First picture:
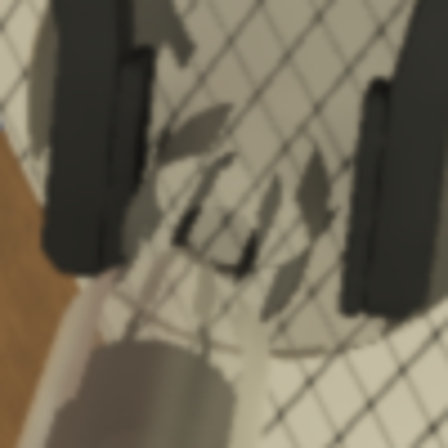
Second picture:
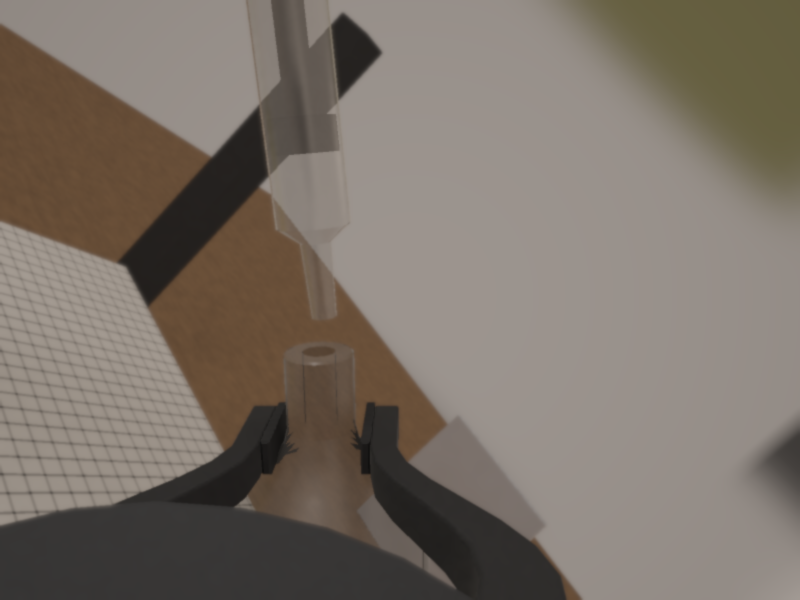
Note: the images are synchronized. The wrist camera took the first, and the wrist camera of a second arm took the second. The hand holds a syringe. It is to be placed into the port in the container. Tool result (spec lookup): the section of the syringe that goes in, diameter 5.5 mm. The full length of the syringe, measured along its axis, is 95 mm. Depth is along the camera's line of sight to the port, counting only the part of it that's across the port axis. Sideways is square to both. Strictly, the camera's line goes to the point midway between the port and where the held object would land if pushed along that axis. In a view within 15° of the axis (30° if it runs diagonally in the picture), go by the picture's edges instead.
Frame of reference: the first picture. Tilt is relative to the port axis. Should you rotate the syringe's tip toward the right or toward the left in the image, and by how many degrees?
Toward the right, 4°

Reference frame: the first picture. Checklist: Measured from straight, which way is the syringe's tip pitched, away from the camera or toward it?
The tip is pitched 2° away from the camera.

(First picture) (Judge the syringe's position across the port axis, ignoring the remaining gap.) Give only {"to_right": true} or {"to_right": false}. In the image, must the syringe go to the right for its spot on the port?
{"to_right": true}

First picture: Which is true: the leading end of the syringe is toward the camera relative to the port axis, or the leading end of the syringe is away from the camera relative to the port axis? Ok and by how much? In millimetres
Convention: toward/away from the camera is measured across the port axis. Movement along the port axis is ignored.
away, 1 mm

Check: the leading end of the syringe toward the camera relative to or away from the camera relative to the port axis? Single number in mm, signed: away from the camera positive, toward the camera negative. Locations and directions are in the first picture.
1
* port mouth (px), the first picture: [214, 247]
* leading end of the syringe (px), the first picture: [182, 277]
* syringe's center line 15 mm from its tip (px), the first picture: [164, 353]
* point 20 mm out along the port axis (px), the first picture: [167, 344]
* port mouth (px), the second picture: [318, 351]
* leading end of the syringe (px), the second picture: [324, 316]
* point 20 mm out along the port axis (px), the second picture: [315, 243]
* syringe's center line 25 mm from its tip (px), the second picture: [308, 177]
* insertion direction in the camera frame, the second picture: [0.00, 0.97, 0.23]
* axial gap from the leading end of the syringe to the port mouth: 7 mm
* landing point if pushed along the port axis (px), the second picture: [325, 351]
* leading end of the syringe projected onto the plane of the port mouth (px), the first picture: [197, 247]
